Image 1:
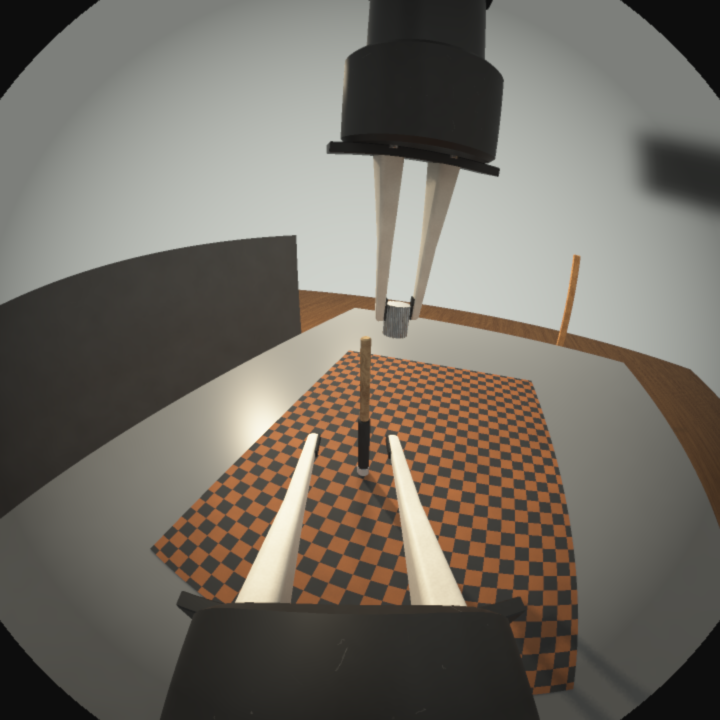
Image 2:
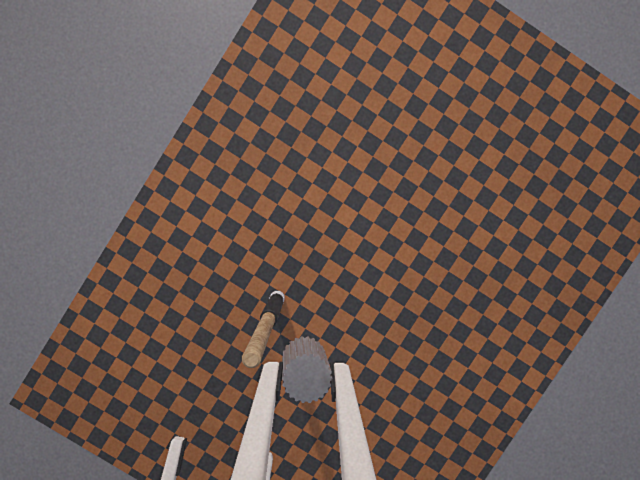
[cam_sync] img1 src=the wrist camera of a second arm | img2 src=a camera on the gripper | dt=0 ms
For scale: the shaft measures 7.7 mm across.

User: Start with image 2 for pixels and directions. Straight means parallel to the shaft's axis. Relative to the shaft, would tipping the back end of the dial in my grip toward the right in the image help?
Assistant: No

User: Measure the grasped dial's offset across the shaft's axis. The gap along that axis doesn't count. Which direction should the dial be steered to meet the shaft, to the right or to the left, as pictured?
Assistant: It should be steered to the left.

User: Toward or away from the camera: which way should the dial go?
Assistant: Away from the camera
